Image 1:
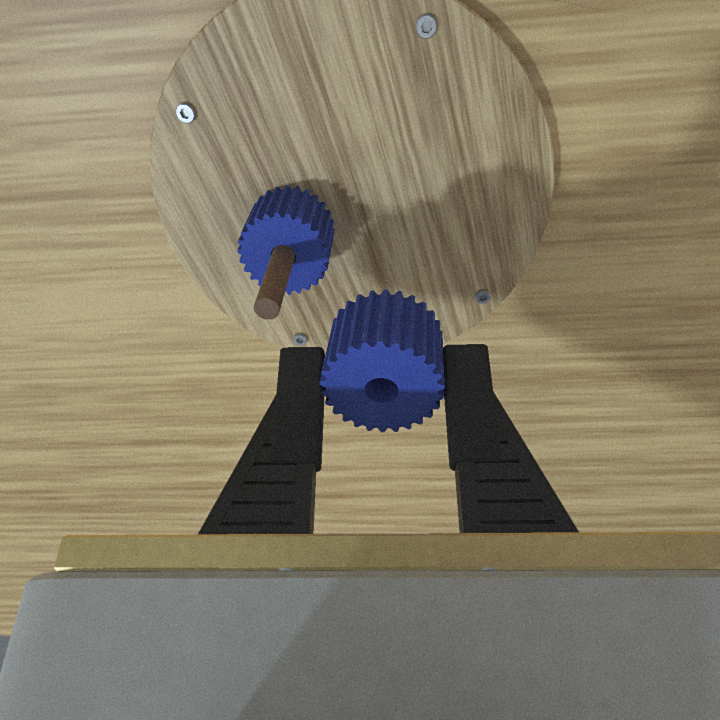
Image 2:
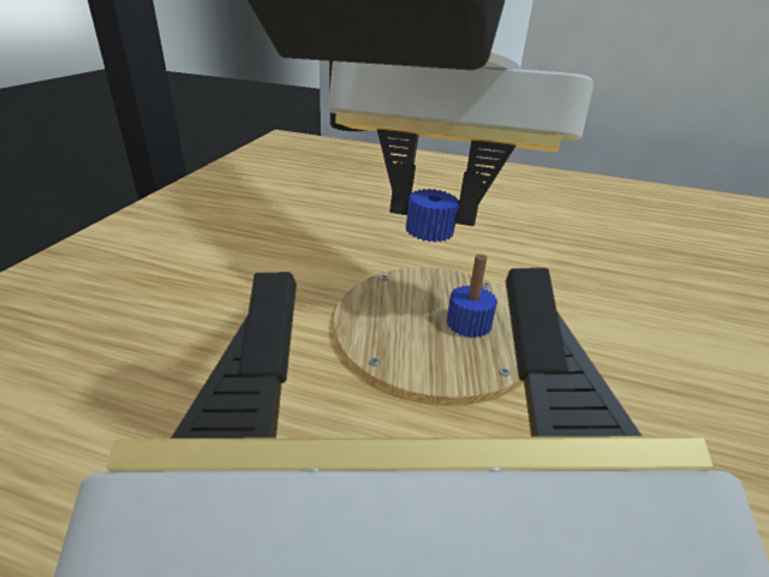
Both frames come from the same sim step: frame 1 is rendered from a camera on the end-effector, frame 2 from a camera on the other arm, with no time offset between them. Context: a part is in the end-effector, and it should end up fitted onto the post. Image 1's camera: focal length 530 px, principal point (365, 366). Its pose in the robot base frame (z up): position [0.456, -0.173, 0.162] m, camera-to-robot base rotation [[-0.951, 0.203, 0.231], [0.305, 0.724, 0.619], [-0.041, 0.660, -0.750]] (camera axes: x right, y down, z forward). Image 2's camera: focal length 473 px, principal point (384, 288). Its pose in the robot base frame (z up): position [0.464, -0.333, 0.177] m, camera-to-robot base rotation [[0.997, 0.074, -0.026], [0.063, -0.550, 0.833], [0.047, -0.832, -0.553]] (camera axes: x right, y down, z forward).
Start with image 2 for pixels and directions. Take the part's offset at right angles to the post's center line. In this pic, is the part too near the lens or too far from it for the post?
Too far
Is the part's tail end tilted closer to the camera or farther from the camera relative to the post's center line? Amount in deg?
Closer, 0.5°
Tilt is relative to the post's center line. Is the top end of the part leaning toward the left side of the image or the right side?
Right side
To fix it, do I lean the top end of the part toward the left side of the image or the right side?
Left side
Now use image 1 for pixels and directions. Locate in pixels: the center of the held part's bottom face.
(386, 336)
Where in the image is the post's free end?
(266, 309)
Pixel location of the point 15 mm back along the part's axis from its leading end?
(382, 378)
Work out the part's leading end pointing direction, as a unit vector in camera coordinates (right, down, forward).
[0.09, -0.66, 0.75]
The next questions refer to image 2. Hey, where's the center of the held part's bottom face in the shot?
(429, 230)
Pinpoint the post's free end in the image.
(481, 256)
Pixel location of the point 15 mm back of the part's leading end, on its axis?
(433, 205)
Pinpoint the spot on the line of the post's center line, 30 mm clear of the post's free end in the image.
(490, 205)
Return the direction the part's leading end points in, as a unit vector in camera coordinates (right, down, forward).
[-0.09, 0.82, 0.57]
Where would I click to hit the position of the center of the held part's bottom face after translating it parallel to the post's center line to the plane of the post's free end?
(427, 244)
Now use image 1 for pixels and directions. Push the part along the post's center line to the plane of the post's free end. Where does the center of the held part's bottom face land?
(386, 316)
